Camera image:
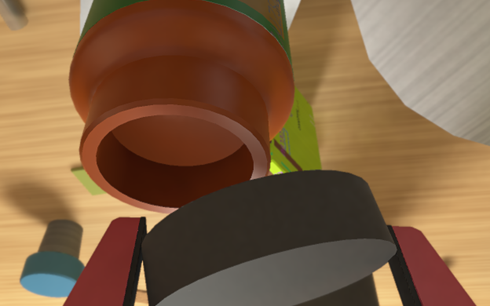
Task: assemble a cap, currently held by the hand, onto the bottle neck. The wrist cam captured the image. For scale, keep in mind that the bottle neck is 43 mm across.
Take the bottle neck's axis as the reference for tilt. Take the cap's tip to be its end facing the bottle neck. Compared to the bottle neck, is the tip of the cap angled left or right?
Left.

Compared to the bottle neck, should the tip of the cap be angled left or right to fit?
Right.

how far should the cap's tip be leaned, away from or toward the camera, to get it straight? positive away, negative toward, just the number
+9°

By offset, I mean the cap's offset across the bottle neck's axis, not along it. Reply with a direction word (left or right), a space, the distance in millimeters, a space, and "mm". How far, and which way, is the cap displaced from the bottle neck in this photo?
right 18.0 mm

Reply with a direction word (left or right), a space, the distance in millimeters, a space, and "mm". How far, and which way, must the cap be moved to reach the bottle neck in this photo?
left 18.0 mm

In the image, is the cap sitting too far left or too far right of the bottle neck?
Right

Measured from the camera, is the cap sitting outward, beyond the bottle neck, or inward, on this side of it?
Outward

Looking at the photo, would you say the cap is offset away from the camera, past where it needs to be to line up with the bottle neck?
Yes
